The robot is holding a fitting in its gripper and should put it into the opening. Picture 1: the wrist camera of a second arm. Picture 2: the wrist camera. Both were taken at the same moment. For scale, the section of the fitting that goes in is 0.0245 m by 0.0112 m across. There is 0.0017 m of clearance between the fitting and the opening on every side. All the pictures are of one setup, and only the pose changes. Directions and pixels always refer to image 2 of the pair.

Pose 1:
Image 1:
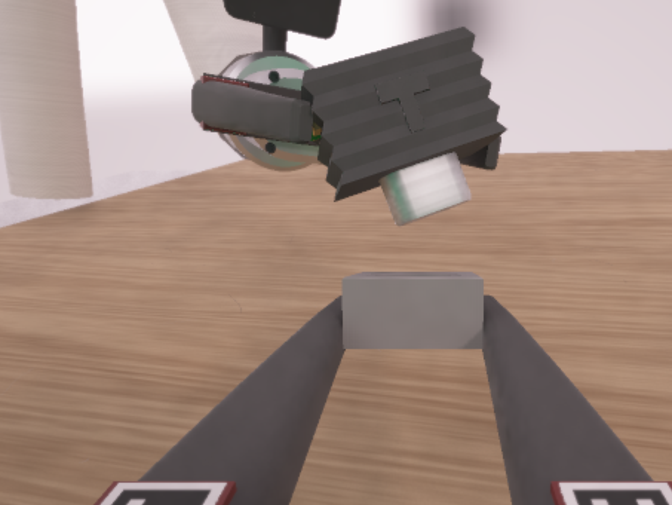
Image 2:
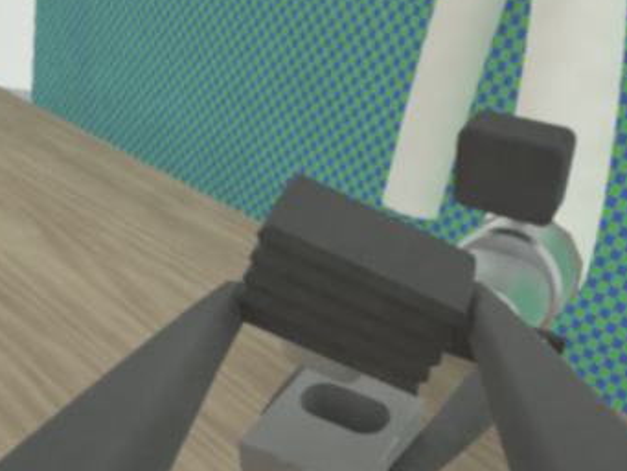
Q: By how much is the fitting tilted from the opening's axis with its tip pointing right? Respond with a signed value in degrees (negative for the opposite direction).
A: -18.0
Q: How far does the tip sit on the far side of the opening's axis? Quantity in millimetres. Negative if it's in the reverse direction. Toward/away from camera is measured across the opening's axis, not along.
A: 0.4
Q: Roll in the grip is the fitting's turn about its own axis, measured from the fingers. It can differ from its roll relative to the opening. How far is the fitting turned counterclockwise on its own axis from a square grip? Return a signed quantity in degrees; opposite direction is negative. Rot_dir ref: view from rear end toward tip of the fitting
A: -12.9
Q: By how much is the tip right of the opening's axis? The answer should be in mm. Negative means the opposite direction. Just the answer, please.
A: -6.8
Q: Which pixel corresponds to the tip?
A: (320, 358)
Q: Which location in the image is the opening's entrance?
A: (344, 407)

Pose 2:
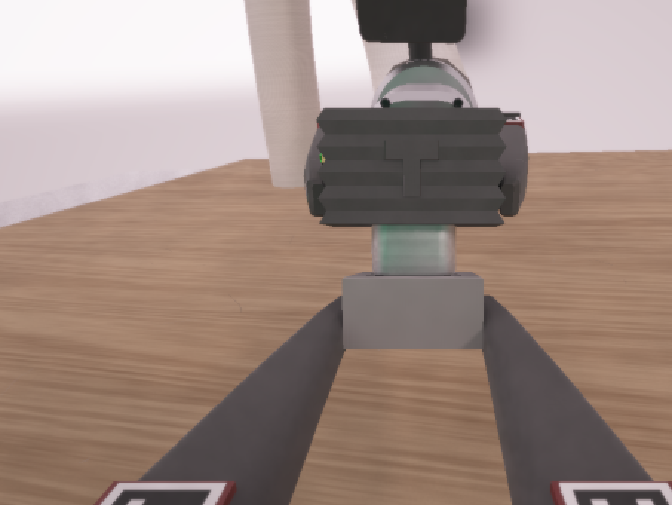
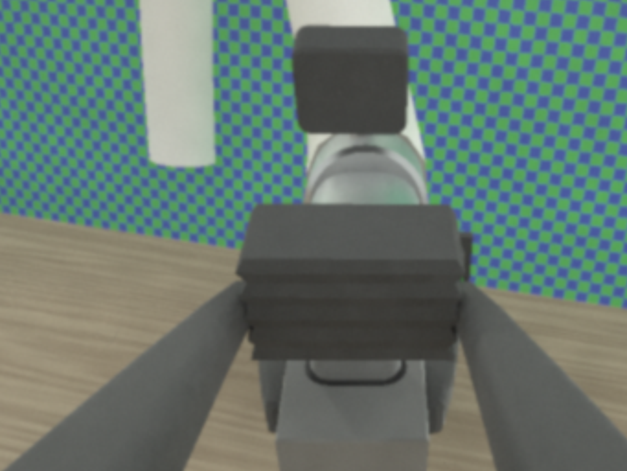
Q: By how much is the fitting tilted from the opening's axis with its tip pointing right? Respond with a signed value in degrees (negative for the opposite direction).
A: 0.0
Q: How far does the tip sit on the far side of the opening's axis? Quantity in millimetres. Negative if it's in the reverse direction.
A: 0.0
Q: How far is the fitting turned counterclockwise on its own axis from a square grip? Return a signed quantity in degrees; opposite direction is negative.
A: 0.0
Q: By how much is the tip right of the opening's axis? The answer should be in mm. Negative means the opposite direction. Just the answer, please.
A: 0.0
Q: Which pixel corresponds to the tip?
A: (355, 365)
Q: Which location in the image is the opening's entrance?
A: (355, 366)
